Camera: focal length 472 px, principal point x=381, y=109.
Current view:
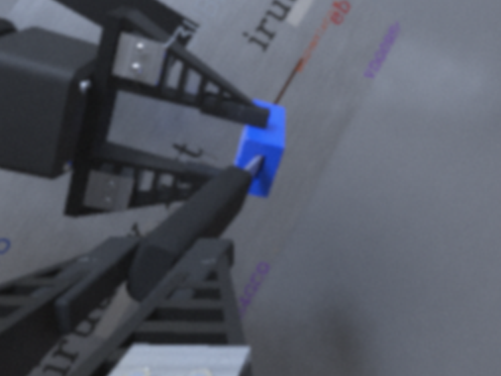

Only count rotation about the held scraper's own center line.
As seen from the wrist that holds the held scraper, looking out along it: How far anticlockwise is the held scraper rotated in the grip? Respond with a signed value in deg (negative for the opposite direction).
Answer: -22.1

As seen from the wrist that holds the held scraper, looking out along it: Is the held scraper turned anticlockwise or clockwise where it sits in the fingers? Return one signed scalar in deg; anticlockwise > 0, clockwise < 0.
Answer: -22.1
